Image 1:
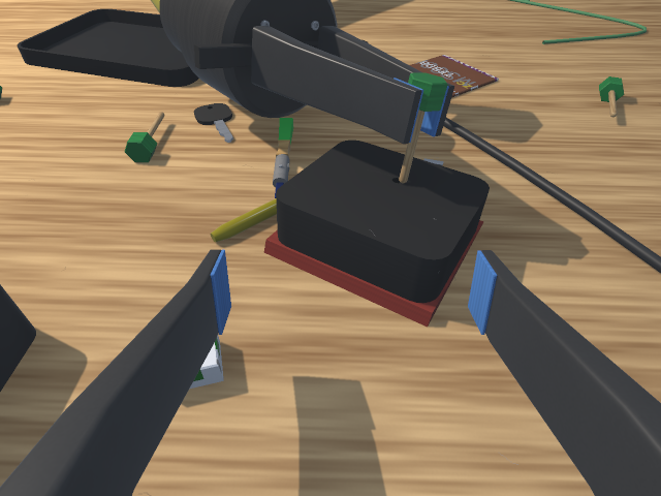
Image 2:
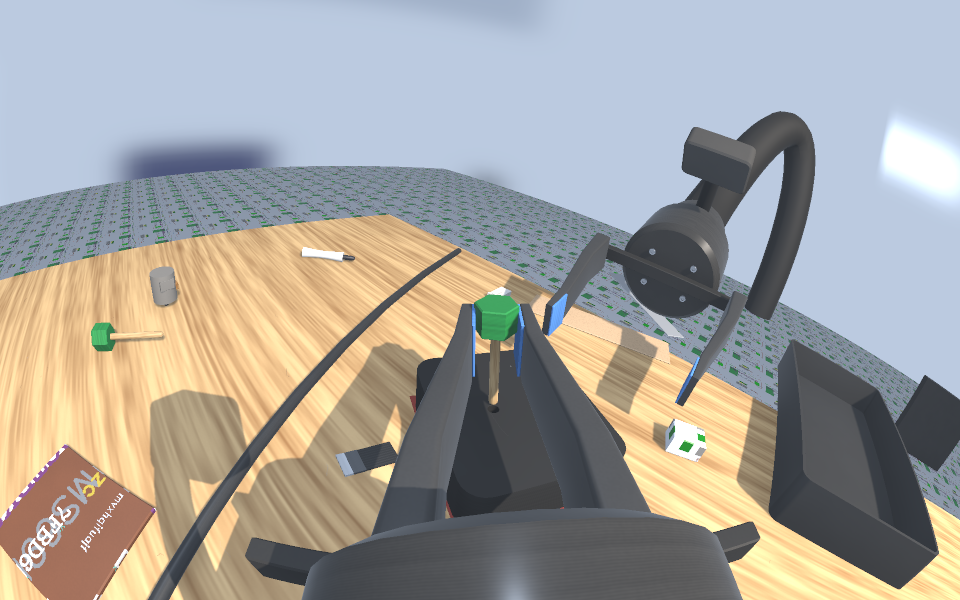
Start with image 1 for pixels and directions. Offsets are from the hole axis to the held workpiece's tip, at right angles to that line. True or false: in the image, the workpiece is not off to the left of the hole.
True

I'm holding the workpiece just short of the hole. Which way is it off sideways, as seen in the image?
Right.

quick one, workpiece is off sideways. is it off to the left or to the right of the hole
to the right

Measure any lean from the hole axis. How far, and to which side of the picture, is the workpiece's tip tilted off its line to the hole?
4° to the left

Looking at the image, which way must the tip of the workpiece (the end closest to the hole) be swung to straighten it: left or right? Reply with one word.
right

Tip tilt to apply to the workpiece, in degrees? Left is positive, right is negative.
-4°

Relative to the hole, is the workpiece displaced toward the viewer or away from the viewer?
Toward the viewer

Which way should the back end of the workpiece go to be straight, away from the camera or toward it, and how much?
Toward the camera, 5 degrees.
